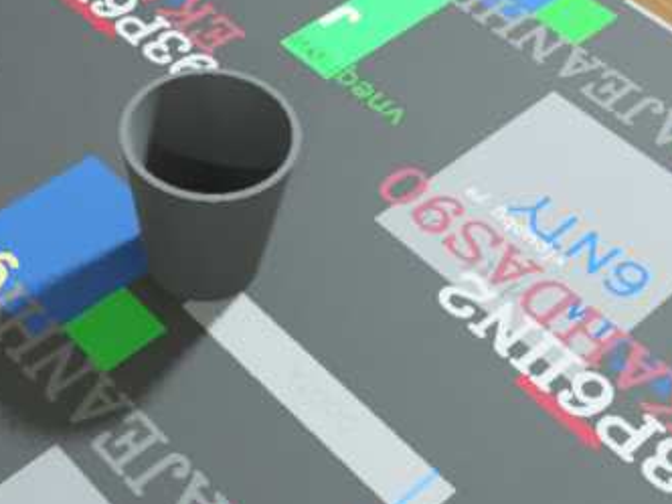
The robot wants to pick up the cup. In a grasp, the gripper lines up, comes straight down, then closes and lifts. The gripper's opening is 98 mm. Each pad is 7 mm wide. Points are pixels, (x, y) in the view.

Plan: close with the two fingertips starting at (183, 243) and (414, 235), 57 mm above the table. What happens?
A finger hits the cup on the way in.
